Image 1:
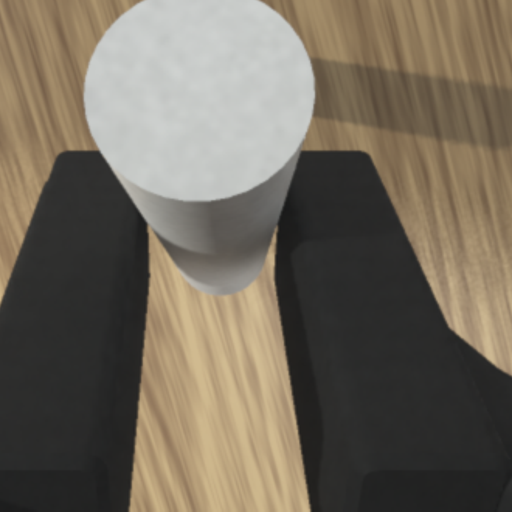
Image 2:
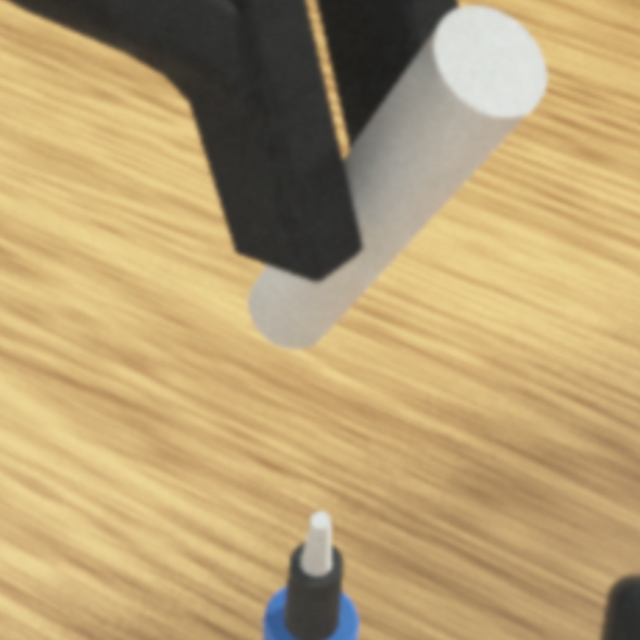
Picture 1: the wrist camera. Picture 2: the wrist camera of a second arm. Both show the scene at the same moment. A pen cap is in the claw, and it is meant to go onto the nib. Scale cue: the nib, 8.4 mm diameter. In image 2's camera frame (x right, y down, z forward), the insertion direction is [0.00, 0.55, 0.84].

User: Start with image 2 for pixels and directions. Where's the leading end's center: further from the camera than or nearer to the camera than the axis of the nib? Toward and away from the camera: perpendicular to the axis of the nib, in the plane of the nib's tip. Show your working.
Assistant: Leading end at (288, 310), nib at (320, 520)
Gap along the axis ≈ 19.5 mm
Pushed straight on, it lands at (284, 408)
Its miss has a component of 109.2 px further from the camera
Scale that way ≈ 5.96 px/mm
Offset = 109.2 / 5.96 = 18.3 mm
Answer: Further
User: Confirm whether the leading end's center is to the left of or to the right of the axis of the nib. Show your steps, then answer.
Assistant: Leading end at (288, 310), nib at (320, 520)
Gap along the axis ≈ 19.5 mm
Pushed straight on, it lands at (284, 408)
Its miss has a component of 43.3 px to the left
Scale that way ≈ 7.41 px/mm
Offset = 43.3 / 7.41 = 5.8 mm
Answer: Left
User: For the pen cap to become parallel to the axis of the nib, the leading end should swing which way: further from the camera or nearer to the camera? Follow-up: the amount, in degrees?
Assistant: Nearer, 16°
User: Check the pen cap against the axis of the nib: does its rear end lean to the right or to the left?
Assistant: Right
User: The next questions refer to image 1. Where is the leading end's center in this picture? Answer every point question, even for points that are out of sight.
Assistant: (220, 248)
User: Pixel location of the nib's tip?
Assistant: (285, 97)
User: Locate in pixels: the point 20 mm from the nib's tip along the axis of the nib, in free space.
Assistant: (303, 109)
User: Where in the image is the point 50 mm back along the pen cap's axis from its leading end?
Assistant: (199, 98)
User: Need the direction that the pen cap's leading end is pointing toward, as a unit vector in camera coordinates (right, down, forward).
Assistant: [0.06, 0.32, 0.95]
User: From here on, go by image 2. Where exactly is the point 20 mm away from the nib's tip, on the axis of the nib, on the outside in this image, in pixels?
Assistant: (329, 425)
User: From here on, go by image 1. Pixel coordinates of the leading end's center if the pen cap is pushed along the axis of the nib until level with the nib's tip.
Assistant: (218, 210)
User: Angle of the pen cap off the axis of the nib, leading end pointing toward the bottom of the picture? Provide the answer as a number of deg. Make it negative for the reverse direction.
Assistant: 25
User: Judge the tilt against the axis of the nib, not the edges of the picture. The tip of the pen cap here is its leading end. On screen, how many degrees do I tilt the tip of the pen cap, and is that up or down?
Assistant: 25°, up
